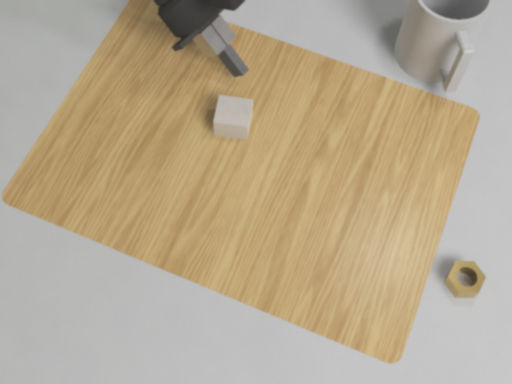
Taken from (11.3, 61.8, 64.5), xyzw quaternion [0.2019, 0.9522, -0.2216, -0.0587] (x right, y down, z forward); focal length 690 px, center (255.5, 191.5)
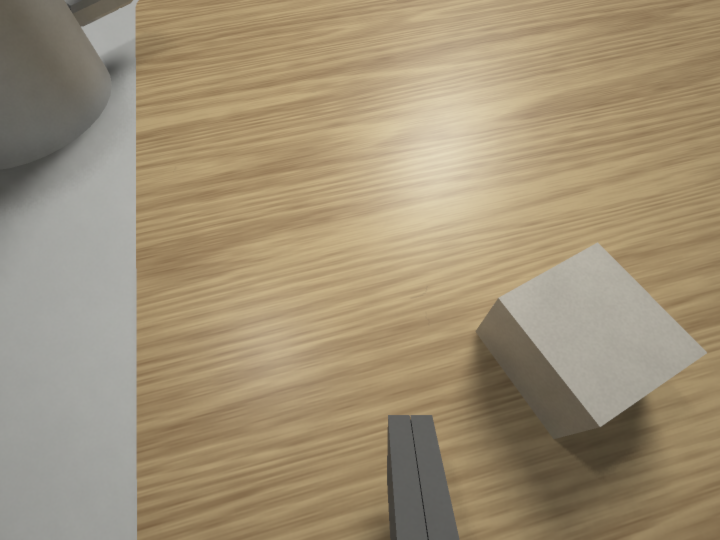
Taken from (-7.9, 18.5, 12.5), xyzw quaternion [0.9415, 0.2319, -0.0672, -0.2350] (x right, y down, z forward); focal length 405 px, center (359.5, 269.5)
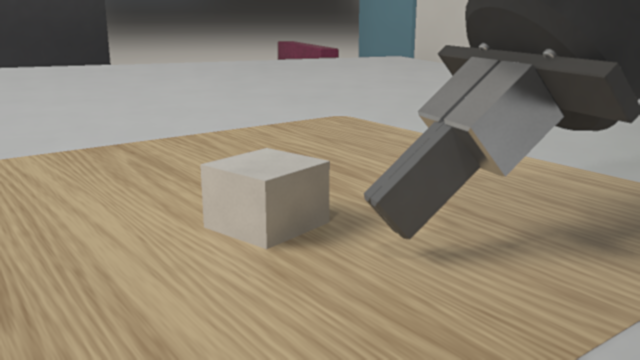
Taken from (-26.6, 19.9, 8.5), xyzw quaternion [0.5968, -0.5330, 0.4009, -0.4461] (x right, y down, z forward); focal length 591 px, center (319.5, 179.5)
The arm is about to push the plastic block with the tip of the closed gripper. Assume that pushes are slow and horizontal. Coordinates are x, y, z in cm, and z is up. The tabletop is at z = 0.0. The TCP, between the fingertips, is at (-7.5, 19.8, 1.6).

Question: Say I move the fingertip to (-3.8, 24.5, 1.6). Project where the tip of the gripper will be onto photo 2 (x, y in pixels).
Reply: (599, 348)

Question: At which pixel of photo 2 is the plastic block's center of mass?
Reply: (575, 340)

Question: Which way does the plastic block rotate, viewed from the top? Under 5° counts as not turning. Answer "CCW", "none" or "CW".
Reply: CCW

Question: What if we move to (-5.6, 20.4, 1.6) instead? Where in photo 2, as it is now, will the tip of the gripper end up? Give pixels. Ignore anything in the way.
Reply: (486, 459)

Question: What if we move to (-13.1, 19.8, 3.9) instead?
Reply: (193, 310)
